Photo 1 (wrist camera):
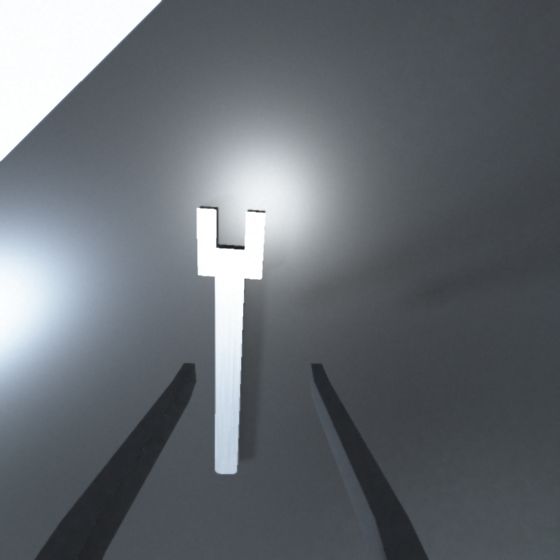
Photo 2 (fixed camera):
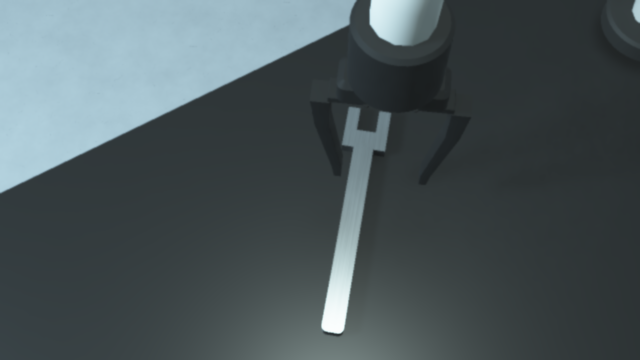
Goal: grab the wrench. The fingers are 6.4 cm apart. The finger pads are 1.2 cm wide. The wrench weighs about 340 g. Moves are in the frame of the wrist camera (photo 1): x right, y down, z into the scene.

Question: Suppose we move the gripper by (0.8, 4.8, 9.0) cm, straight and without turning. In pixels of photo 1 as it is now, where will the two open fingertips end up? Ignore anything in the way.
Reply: (233, 397) and (309, 397)

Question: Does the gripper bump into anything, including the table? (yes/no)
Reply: yes
